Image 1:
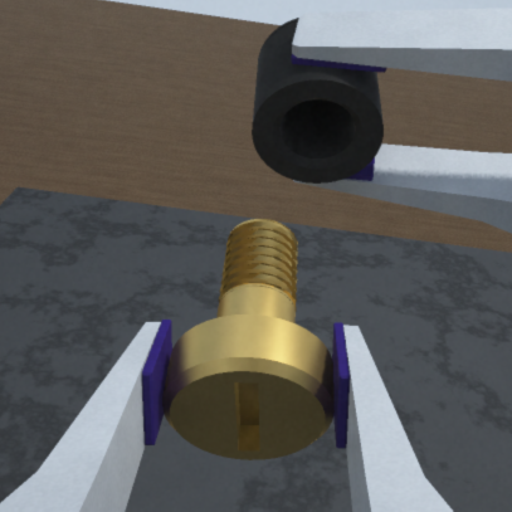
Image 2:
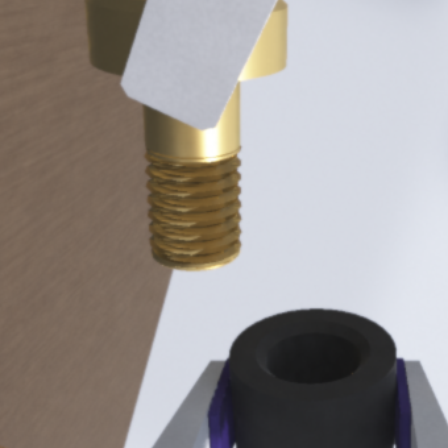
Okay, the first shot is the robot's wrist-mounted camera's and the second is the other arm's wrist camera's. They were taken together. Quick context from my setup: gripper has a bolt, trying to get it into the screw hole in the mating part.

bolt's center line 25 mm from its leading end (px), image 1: (256, 312)
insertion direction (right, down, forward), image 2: [0.00, 0.91, 0.42]
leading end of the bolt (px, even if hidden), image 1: (262, 243)
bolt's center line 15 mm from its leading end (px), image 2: (194, 188)
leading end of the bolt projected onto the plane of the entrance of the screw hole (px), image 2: (202, 315)
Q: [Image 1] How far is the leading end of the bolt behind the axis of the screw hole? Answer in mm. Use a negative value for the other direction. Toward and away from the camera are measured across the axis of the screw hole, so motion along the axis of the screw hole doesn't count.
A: 26.1
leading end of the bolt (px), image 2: (196, 253)
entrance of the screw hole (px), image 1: (317, 134)
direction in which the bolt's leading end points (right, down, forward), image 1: [0.01, -0.64, 0.77]
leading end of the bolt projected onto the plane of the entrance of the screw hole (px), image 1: (264, 203)
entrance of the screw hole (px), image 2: (313, 350)
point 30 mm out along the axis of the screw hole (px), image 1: (319, 213)
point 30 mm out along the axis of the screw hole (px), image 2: (309, 219)
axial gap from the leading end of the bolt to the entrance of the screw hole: 15.8 mm
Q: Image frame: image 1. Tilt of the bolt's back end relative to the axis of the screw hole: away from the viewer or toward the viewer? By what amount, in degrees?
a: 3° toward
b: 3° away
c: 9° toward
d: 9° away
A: a
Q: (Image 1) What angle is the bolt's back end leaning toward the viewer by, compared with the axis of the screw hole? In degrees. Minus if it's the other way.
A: 3
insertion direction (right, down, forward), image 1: [0.00, -0.68, 0.73]
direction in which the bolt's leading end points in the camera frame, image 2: [-0.06, 0.91, 0.40]
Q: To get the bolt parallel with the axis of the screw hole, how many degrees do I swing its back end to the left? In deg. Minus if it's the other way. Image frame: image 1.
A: -1
